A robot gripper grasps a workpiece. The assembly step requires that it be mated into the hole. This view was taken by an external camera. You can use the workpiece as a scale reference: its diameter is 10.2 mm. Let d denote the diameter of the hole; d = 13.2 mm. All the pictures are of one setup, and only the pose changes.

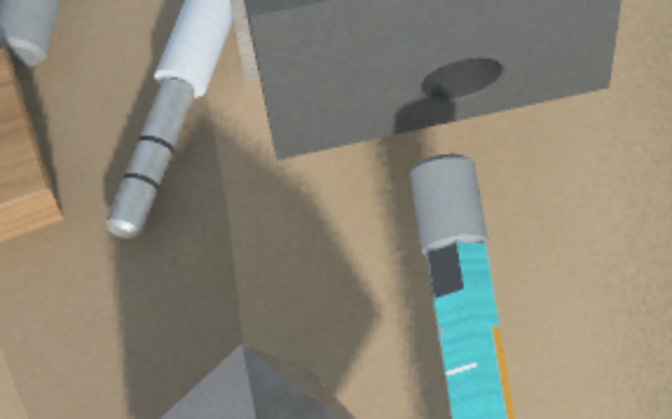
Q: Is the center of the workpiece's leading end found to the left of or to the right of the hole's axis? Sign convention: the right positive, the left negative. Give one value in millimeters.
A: -6

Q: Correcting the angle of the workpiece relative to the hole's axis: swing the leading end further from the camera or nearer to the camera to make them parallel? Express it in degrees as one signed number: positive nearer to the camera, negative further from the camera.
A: -4

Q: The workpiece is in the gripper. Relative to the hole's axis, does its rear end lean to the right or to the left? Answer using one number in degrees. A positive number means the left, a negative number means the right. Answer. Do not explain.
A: 5
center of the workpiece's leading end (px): (441, 163)
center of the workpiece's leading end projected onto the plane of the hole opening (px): (422, 88)

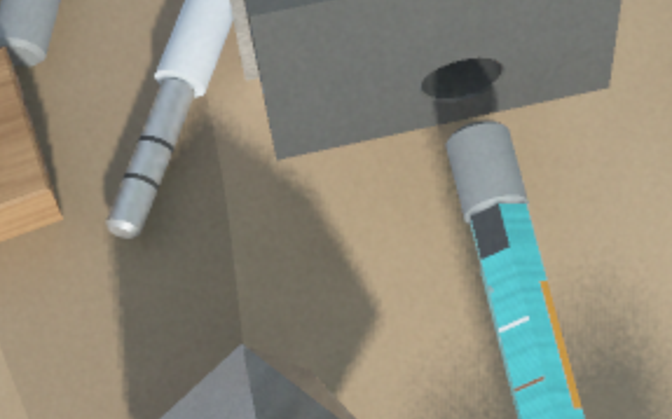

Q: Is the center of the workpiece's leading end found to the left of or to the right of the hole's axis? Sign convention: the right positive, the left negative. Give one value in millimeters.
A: 0

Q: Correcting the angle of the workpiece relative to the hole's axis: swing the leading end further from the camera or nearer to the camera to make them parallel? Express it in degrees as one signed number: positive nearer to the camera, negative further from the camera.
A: 0

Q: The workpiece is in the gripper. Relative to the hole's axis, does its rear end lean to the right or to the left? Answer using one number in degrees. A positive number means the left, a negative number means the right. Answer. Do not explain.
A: 0
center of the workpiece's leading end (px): (476, 133)
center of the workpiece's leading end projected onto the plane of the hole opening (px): (462, 80)

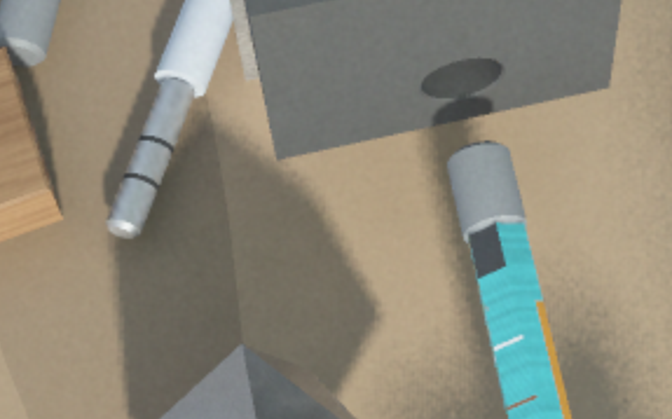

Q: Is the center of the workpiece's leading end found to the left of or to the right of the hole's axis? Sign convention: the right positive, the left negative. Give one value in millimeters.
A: -1

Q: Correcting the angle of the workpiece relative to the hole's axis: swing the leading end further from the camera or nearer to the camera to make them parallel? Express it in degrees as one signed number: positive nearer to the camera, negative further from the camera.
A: 1

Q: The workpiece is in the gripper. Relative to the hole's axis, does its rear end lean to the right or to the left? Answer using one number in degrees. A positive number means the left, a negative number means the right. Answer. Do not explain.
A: 1
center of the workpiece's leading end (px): (477, 153)
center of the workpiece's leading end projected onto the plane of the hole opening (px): (461, 93)

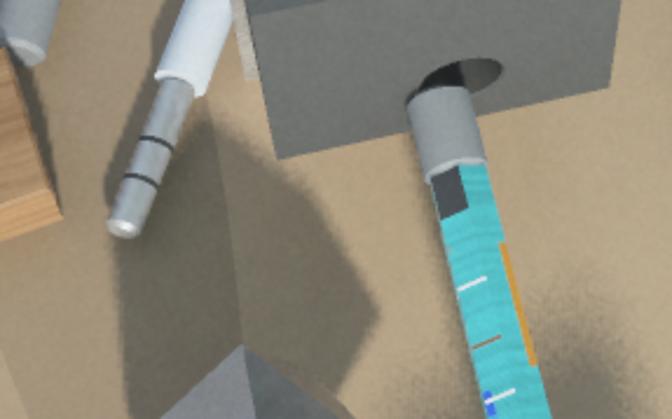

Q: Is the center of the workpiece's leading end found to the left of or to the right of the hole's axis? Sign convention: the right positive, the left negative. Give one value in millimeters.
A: -4

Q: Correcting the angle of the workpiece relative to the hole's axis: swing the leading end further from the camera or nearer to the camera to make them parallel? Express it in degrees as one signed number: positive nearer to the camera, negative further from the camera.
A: -1
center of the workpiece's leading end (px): (437, 96)
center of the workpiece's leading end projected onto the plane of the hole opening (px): (436, 91)

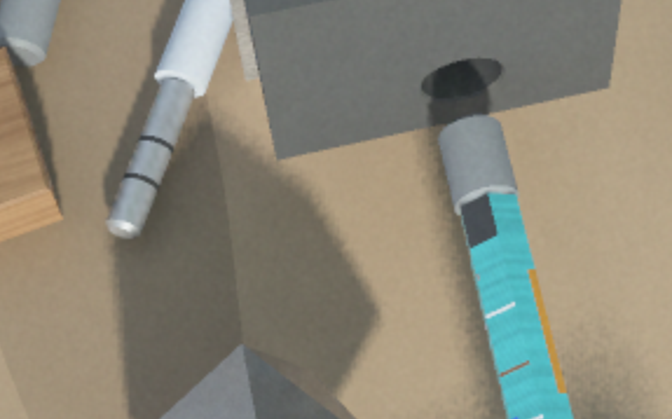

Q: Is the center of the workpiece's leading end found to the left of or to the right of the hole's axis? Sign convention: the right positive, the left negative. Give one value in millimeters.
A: -1

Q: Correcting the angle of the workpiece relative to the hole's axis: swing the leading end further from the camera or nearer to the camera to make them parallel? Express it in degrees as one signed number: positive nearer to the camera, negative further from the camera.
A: 4

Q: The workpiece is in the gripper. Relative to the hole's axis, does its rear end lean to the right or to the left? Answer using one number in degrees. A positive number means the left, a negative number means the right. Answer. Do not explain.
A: 1
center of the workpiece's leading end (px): (468, 127)
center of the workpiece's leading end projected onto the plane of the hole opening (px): (458, 87)

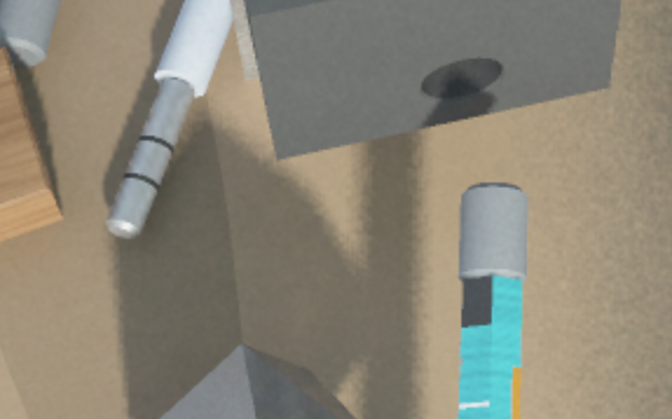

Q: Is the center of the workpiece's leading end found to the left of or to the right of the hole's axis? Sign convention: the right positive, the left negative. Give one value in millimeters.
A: 1

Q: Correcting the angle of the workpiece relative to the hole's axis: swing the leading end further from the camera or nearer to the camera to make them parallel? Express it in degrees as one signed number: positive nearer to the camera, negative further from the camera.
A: -5

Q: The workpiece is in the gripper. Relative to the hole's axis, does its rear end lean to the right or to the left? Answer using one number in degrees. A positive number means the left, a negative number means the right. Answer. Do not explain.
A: 16
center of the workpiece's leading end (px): (494, 190)
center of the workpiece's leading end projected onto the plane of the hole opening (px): (462, 68)

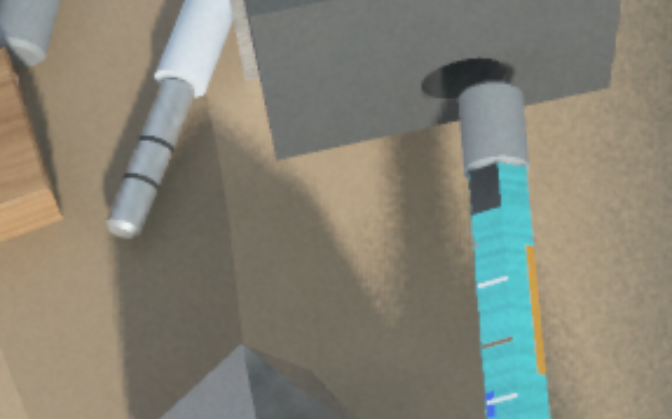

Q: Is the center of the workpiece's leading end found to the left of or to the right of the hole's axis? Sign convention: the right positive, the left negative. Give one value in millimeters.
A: 4

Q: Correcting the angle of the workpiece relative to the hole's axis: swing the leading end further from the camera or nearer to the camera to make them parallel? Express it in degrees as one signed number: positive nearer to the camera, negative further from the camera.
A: 2

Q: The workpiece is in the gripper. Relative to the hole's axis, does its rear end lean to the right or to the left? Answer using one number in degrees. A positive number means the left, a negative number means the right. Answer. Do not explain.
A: 9
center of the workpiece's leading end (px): (490, 92)
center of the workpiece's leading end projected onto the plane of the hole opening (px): (483, 69)

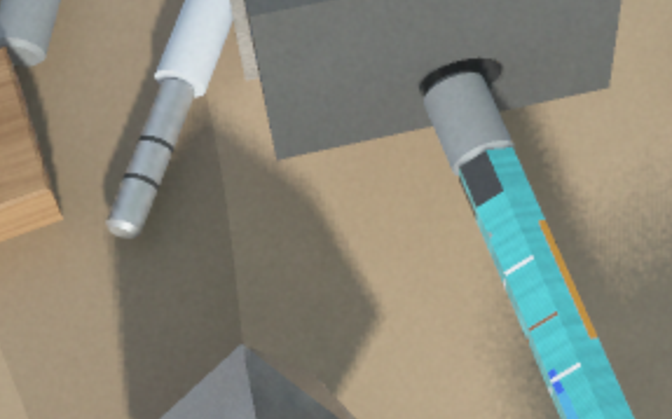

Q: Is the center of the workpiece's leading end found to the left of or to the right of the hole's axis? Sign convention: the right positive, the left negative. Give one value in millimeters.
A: -2

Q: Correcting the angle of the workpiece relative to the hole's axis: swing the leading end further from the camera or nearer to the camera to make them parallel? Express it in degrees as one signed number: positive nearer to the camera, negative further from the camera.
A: -1

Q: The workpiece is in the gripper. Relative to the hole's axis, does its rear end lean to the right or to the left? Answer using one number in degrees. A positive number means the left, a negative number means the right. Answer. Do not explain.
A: -8
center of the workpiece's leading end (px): (451, 86)
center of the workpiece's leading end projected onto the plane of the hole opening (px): (448, 73)
